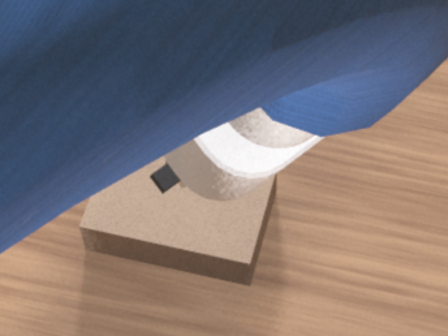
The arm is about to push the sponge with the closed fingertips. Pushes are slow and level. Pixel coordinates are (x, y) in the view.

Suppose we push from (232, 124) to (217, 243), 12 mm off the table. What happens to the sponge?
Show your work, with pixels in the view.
In the view, it goes mostly down.
The center of mass is at (180, 209).
The push's line passes right of the center of mass.
Pushing down, right of the center of mass, turns it clockwise.
Answer: It slides, and turns clockwise by about 50° (seen from above).
